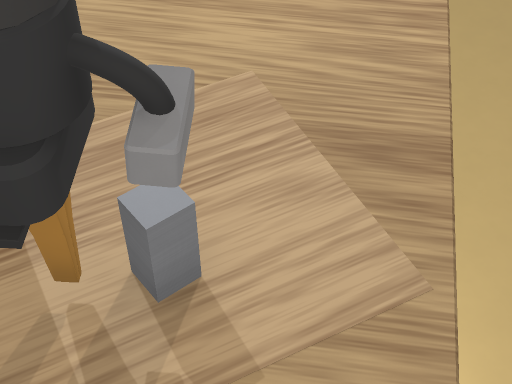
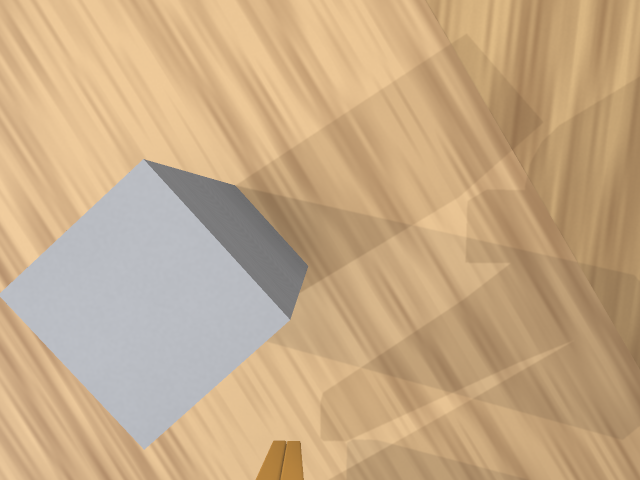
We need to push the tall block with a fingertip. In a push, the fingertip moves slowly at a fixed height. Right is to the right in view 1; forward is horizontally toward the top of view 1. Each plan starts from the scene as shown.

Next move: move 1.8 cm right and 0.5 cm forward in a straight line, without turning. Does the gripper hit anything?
No

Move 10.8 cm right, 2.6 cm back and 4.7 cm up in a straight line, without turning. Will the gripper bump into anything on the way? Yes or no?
Yes

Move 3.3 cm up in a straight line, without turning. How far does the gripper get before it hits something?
All the way

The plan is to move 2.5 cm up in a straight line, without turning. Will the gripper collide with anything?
No.
